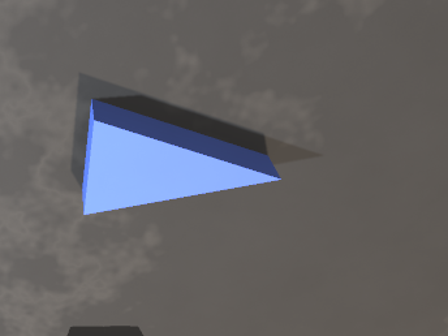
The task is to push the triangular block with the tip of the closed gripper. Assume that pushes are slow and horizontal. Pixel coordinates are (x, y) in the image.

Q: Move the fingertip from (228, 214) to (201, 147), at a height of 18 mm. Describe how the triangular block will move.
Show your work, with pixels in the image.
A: In the image, it goes mostly up.
The center of mass is at (150, 161). Projected to the push's height, it's at (151, 167).
The push's line passes right of the center of mass.
Pushing up, right of the center of mass, turns it counterclockwise.
Answer: It slides, and turns counterclockwise by about 30° (seen from above).
